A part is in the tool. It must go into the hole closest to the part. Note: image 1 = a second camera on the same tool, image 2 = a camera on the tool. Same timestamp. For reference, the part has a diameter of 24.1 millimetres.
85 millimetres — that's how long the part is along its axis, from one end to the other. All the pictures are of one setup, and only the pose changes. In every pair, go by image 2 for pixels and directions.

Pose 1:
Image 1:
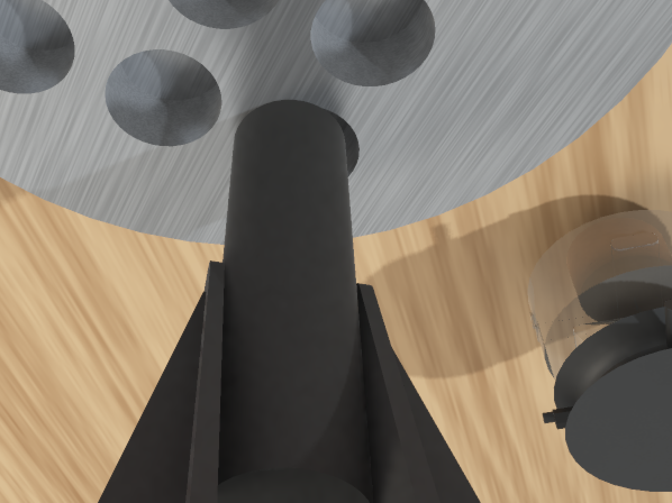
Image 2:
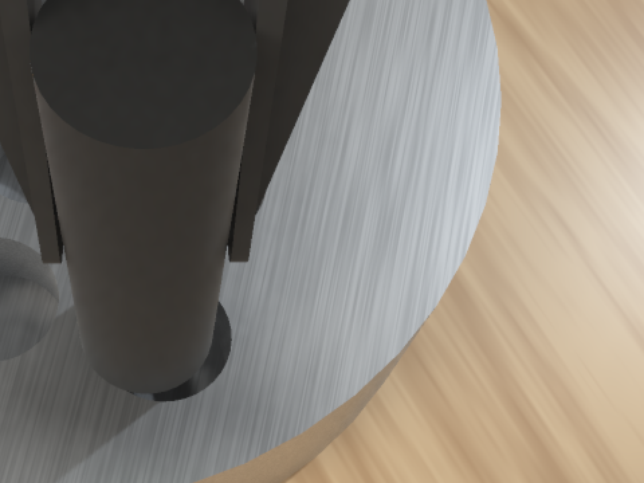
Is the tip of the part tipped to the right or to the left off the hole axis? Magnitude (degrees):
0 deg

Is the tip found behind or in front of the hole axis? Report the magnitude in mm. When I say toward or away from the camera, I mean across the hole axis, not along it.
Behind, 1.1 mm

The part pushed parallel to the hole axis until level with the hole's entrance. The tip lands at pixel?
(146, 330)

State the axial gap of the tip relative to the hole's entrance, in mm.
0.1 mm

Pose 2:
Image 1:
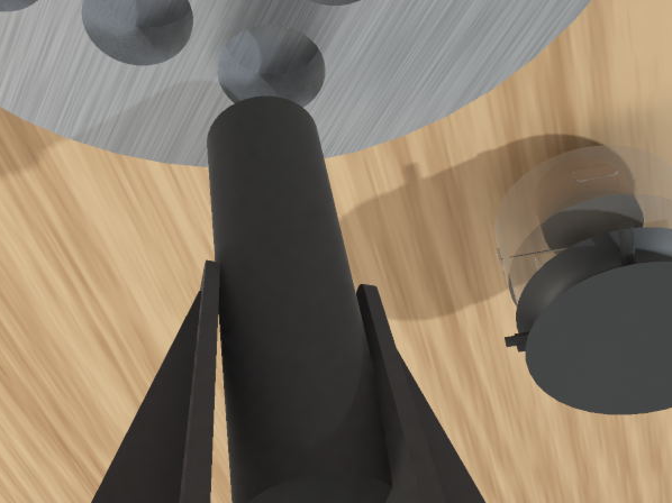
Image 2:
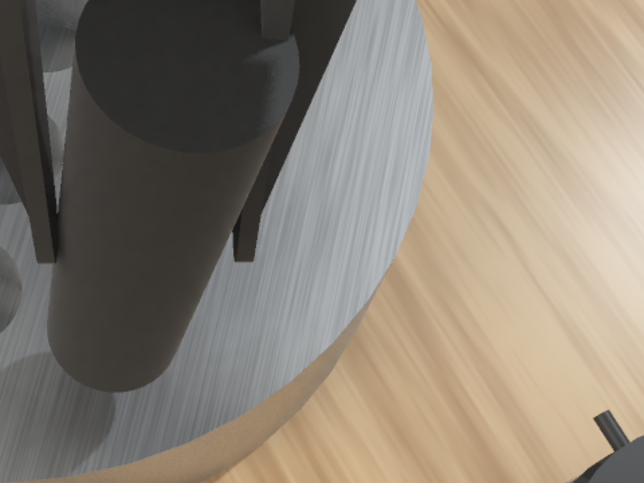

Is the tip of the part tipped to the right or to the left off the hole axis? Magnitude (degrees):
Left, 7 deg

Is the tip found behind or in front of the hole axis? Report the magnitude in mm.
In front, 6.9 mm

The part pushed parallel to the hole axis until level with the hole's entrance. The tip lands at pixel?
(116, 359)

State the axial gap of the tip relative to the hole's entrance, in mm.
17.3 mm
